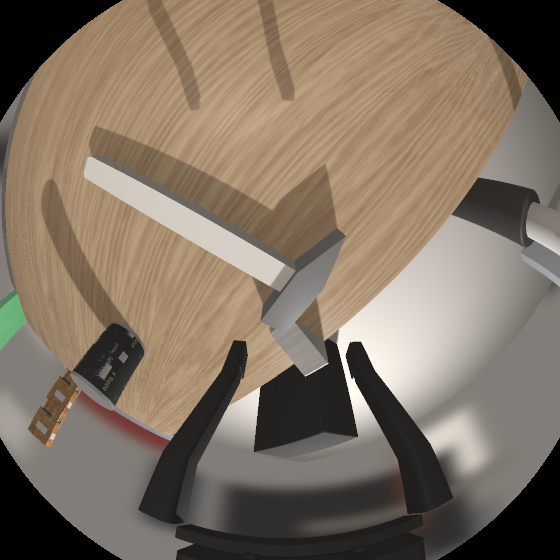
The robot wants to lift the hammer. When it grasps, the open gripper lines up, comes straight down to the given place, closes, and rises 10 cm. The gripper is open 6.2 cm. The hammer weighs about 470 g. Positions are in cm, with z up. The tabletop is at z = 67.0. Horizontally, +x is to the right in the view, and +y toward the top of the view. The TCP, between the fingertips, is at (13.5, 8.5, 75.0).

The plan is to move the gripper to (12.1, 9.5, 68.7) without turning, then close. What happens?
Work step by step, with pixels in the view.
Open fingertips: (241, 283) and (315, 285)
Their height above the table: 1.7 cm
Way in: a finger hits the hammer at (317, 284).
Answer: A finger hits the hammer on the way in.

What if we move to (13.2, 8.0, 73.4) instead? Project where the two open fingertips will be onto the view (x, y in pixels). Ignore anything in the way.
(246, 336) and (336, 337)

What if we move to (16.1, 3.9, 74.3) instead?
(287, 381) and (362, 377)
